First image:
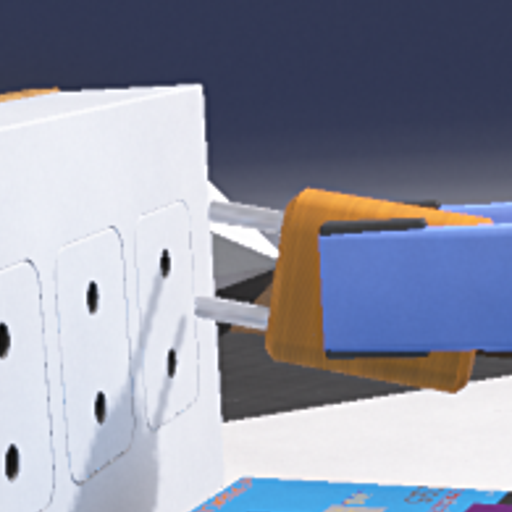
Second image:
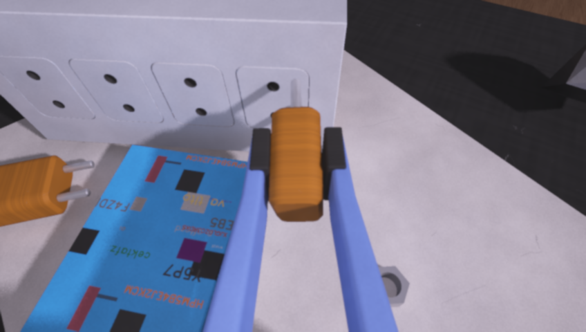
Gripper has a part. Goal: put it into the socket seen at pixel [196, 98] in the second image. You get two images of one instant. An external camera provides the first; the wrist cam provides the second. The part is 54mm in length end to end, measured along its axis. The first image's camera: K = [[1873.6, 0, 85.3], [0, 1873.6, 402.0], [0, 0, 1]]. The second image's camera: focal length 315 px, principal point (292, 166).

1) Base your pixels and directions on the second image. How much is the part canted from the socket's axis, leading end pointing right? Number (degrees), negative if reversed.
-8.2
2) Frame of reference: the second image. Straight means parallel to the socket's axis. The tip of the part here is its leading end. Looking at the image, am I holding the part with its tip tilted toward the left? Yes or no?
Yes
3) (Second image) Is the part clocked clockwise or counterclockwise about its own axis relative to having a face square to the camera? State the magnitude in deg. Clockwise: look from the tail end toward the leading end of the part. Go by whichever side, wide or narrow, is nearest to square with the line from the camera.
4.1° counterclockwise
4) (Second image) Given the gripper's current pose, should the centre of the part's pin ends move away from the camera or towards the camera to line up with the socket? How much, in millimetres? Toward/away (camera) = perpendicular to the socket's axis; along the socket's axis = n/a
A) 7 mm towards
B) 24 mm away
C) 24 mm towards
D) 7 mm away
B
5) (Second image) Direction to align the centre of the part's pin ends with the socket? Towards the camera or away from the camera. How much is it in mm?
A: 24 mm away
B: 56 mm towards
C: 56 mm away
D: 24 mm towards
A
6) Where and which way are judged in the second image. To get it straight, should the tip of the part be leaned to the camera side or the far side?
Lean it 9.7° to the far side.
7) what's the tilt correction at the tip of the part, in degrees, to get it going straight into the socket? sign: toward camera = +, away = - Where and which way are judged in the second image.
-9.7°
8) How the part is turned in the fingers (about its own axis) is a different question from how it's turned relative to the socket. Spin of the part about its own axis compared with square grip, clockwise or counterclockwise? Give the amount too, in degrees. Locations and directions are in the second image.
3.9° counterclockwise
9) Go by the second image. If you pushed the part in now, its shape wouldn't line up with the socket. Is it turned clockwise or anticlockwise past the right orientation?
It's turned anticlockwise past it.
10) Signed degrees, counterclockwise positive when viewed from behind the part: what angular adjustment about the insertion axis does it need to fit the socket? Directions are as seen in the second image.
-3.2
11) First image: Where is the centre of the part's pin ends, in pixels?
(202, 258)
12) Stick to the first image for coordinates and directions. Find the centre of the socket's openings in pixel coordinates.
(96, 353)
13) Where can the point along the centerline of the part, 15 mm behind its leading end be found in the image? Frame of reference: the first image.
(278, 272)
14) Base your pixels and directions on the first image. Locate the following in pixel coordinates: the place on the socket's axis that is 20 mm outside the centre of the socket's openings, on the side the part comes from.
(208, 353)
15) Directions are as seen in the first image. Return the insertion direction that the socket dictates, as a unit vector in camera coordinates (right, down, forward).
[-0.93, -0.01, 0.37]
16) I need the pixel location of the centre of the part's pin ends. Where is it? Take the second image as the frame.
(297, 94)
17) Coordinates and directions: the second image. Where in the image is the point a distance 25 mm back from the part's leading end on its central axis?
(297, 145)
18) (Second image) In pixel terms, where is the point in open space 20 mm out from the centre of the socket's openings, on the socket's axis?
(184, 129)
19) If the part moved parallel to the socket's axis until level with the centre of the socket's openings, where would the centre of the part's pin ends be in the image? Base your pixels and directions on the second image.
(298, 89)
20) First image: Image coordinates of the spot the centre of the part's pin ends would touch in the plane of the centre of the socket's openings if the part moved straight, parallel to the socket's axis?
(184, 258)
